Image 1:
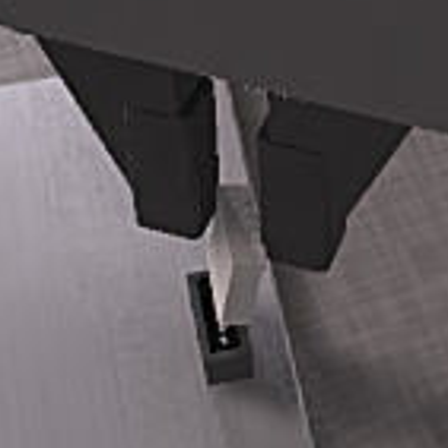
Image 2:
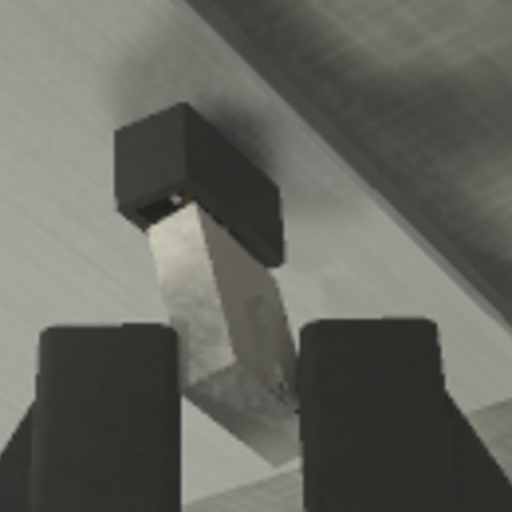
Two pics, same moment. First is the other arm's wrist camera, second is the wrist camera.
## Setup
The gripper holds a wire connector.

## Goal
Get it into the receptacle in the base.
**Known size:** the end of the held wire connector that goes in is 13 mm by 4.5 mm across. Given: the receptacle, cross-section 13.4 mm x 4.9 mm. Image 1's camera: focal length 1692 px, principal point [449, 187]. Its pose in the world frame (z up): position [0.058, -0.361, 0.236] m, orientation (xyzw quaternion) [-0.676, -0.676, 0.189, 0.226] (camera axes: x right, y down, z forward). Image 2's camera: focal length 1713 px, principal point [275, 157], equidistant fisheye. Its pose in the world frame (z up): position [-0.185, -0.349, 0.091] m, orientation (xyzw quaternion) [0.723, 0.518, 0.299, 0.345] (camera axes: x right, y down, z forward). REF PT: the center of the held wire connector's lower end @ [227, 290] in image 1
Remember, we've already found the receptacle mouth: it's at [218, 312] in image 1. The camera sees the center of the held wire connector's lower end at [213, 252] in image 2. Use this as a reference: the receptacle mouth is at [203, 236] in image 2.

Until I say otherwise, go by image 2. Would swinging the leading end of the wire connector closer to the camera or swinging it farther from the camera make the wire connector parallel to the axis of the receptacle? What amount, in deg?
8° closer
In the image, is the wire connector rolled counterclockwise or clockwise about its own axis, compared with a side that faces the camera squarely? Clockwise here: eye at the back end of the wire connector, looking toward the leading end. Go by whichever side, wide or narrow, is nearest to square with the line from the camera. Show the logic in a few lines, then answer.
Across its leading end, its midline runs from [190, 265] to [236, 239]
Square to the camera, that would run from [186, 259] to [239, 245]
So it's rolled about 22° counterclockwise
Answer: counterclockwise
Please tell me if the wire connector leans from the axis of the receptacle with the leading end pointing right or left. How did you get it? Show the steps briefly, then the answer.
Leading end at [213, 252]
10 mm back along its center line: [237, 347]
If it were straight, that would be at [220, 359]
The difference has a component of 18.4 px right
At about 12.8 px/mm, that's 18.4 / 12.8 = 1.4 mm
Its back end leans asin(1.4 / 10) = 8° that way, so its leading end points left
Answer: left
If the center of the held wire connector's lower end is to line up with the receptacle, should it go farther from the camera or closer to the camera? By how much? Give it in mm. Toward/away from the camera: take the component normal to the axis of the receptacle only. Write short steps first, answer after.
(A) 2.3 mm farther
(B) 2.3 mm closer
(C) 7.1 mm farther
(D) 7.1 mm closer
Image 2: leading end at [213, 252], receptacle at [203, 236]
Image 1: leading end at [227, 290], receptacle at [218, 312]
Let g be the gap along the axis, d the offset away from image 2's camera, and s the offset to the right in image 2
s ≈ 0.7 mm
In image 2 it looks 1.3 mm out along the axis: 0.84 g + 0.55 d = 1.3
In image 1 it looks 3.1 mm out along the axis: 0.5 g - 0.78 d - 0.38 s = 3.1
Solving: g = 3.1 mm, d = -2.3 mm
Answer: A
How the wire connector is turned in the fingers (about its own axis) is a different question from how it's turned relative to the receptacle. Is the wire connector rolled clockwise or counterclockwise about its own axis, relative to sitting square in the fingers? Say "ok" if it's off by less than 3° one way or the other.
counterclockwise
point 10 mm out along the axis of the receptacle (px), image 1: [214, 279]
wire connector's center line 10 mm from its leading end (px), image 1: [235, 251]
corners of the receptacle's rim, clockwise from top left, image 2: [134, 210], [184, 189], [268, 261], [220, 279]
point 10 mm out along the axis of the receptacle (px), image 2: [209, 340]
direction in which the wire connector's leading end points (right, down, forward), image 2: [-0.22, -0.71, 0.67]
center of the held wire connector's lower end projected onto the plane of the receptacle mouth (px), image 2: [211, 220]
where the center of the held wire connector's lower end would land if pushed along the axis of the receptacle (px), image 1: [228, 301]
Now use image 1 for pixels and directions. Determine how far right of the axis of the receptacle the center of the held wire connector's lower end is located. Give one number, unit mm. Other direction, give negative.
1.7
